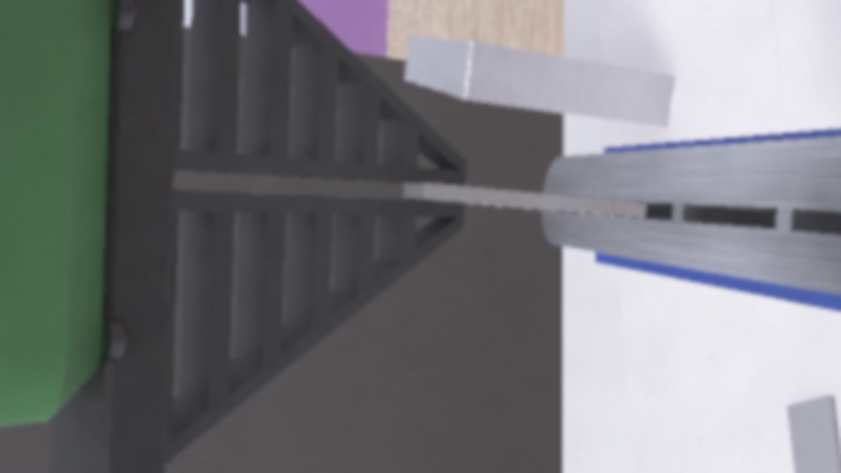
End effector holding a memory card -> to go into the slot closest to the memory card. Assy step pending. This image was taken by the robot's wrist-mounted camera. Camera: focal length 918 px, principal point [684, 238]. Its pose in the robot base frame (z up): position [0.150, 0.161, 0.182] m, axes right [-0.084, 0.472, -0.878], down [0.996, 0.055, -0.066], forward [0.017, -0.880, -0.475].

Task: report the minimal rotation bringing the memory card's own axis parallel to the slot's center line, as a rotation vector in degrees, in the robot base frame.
[-4, 0, 0]

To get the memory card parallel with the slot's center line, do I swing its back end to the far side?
no

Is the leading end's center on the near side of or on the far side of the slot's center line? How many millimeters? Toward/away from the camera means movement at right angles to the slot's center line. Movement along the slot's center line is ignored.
near side, 0.2 mm

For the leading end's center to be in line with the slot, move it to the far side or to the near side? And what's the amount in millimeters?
far side, 0.2 mm

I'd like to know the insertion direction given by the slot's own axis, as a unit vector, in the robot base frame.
[0.00, 0.00, -1.00]

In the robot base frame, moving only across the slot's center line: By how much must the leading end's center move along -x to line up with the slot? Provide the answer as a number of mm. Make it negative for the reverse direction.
0.2

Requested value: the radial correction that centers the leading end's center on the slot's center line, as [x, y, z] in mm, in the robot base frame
[-0.2, -0.2, 0.0]

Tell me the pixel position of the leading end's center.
[618, 209]

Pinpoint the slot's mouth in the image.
[638, 209]

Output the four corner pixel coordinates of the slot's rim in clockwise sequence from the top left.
[608, 200], [673, 203], [672, 221], [607, 215]

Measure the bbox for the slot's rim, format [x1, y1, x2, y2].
[607, 200, 673, 221]

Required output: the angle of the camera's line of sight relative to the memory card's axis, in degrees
70°

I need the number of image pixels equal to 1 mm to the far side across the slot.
2.6

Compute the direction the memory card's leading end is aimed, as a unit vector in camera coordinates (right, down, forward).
[0.91, 0.07, 0.41]

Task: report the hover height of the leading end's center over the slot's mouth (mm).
3.5 mm

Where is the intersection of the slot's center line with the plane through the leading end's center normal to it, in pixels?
[618, 208]

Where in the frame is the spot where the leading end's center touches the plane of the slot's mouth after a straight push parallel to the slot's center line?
[638, 211]
